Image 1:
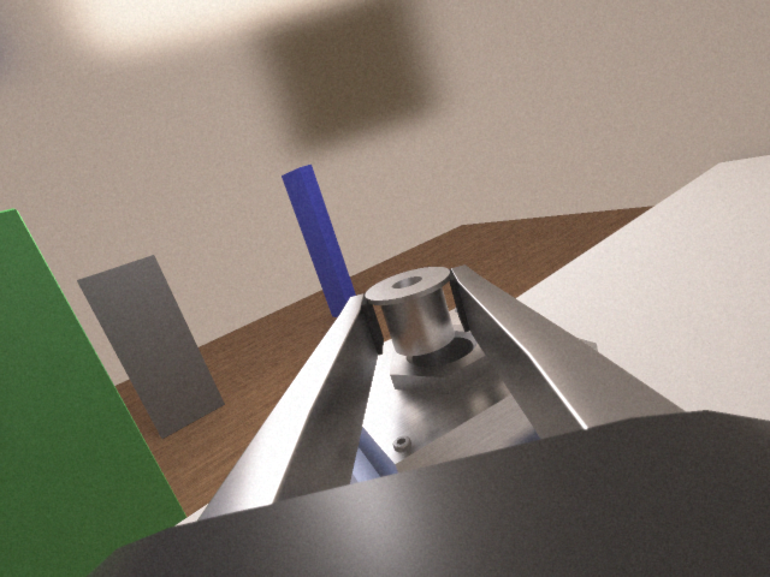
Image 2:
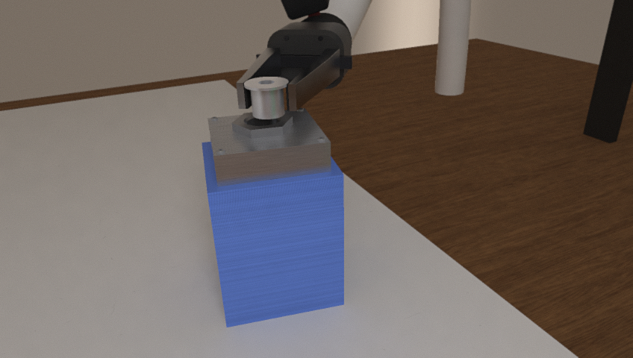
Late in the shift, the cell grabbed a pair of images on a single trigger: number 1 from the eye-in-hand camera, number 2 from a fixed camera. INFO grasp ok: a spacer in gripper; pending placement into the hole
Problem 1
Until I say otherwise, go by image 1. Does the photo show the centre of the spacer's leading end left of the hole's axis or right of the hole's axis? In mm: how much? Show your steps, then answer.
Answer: Lower end at [424, 340], hole at [440, 347]
Gap along the axis ≈ 4.9 mm
Pushed straight in, it lands at [427, 351]
Its miss has a component of 13.8 px left
Scale that way ≈ 2.46 px/mm
Offset = 13.8 / 2.46 = 5.6 mm
So: left, 5.6 mm
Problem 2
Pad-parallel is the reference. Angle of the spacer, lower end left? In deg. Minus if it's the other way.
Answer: 0
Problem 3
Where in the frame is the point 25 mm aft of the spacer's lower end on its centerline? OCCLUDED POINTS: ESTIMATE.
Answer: [407, 283]
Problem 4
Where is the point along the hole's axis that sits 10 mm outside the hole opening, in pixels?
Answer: [434, 325]
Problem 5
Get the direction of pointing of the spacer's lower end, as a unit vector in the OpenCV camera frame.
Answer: [0.29, 0.92, 0.28]
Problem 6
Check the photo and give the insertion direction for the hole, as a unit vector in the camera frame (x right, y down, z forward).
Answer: [0.29, 0.92, 0.28]
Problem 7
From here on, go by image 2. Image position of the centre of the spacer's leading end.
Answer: [268, 114]
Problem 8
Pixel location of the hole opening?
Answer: [262, 119]
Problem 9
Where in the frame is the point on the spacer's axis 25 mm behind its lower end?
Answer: [266, 82]
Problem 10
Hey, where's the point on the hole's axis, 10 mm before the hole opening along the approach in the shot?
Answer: [261, 107]
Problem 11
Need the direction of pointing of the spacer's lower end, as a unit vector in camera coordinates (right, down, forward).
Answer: [0.03, 0.90, 0.44]
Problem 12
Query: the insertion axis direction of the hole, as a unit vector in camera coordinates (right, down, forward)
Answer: [0.03, 0.90, 0.44]
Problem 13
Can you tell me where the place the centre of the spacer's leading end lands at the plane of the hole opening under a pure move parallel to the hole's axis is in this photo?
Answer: [269, 119]
